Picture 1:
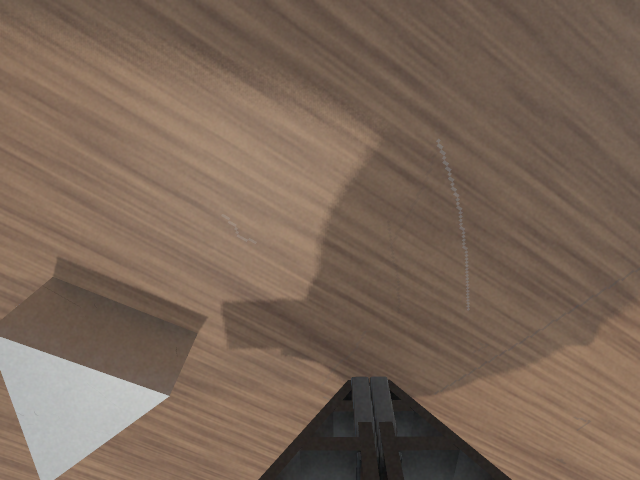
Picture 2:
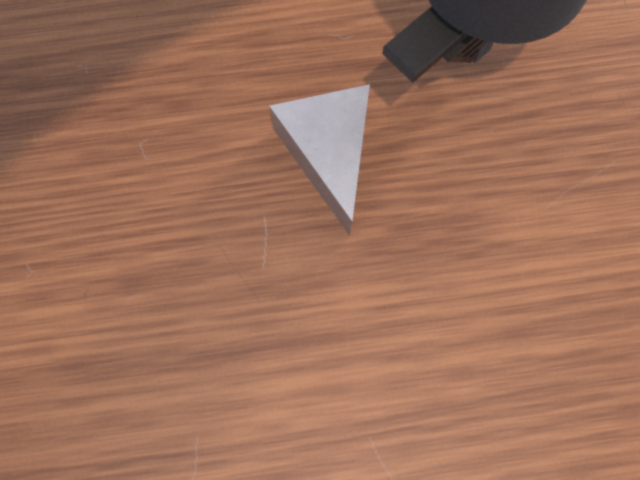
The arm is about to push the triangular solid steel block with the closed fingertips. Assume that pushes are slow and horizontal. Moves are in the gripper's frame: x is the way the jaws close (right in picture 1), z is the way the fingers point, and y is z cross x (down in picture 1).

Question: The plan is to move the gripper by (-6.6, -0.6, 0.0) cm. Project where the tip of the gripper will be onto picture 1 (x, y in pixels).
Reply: (124, 378)

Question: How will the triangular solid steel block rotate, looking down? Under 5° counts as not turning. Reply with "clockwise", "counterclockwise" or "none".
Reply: counterclockwise

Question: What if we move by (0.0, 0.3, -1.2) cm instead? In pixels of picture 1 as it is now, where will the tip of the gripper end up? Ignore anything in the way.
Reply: (372, 441)
